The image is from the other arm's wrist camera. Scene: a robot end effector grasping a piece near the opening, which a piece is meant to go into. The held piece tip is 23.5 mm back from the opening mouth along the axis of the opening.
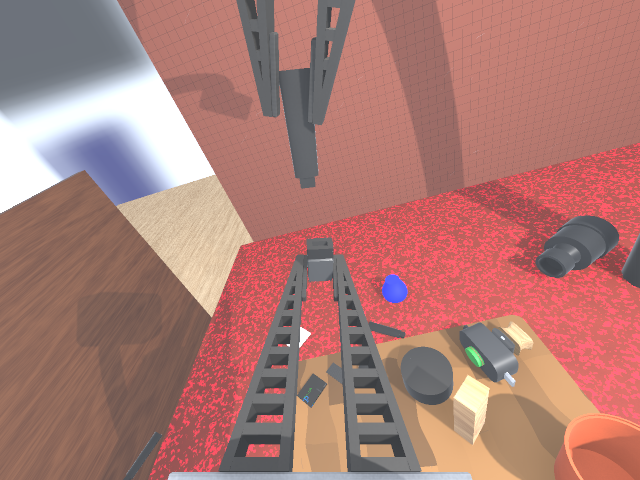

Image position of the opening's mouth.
[319, 243]
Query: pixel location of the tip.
[308, 186]
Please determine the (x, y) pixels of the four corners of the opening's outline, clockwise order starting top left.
[312, 241], [327, 240], [327, 245], [312, 246]
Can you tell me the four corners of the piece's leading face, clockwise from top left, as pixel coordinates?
[300, 186], [315, 184], [315, 187], [300, 188]
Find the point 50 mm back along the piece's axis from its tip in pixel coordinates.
[293, 69]
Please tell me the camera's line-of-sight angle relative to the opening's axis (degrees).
52°
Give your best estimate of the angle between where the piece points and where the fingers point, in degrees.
15°
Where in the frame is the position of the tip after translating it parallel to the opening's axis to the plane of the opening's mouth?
[309, 225]
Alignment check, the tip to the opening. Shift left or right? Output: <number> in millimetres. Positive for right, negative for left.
+5.3
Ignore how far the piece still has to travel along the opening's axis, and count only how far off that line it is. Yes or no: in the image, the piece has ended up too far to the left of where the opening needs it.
Yes
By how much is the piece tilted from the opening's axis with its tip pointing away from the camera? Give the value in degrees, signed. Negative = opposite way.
-6
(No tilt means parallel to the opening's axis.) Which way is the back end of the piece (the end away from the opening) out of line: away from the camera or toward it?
Away from the camera
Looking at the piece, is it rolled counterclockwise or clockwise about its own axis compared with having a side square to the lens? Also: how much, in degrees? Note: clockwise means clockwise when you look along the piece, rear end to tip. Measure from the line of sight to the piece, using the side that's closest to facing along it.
0°
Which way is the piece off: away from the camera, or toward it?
away
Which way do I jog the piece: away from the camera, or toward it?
toward
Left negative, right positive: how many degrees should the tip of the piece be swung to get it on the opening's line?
-5°
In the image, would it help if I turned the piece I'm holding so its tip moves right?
No
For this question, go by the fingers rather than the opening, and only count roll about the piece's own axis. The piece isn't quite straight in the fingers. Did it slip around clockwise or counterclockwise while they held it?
It slipped around counterclockwise, 17 degrees.
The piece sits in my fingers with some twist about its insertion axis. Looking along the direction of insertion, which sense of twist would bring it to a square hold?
Clockwise
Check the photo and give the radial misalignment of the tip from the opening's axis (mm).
17.4 mm
